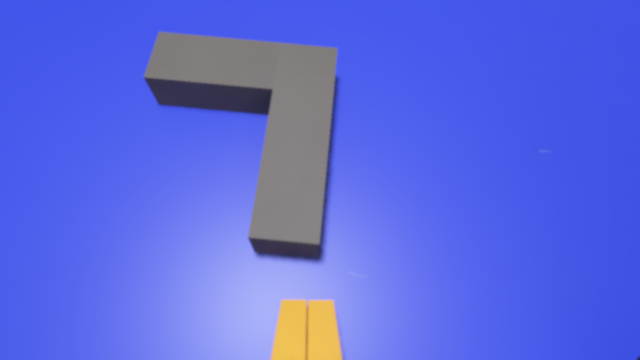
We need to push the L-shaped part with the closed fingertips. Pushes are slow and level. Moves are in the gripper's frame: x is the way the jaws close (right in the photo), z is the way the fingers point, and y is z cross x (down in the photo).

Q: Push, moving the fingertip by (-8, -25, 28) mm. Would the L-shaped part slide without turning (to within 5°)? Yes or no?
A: Yes
